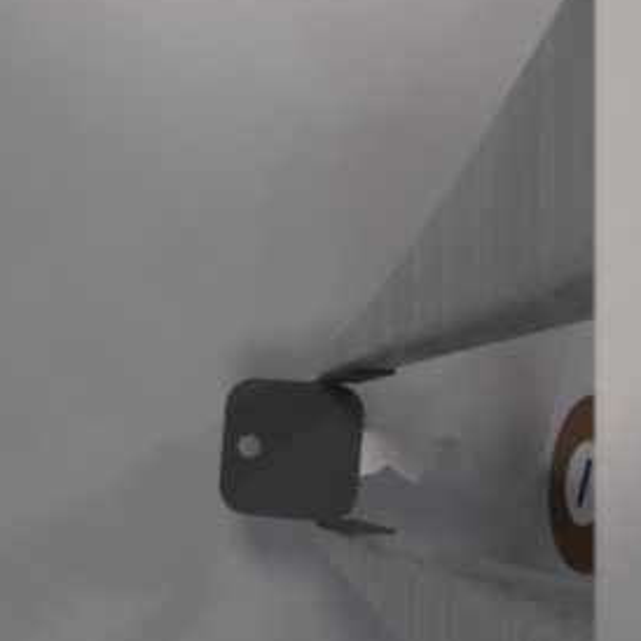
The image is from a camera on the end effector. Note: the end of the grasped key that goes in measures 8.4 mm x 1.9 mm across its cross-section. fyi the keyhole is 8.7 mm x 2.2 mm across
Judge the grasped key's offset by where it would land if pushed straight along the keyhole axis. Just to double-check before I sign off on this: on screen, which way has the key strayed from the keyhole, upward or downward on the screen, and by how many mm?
Upward, 1.8 mm
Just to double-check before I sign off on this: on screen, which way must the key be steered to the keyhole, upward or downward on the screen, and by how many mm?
Downward, 1.8 mm
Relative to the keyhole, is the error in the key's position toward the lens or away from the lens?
Away from the lens
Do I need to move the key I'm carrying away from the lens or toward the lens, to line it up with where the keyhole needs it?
I need to move it toward the lens.
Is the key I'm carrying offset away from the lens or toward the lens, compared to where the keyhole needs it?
It's offset away from the lens.
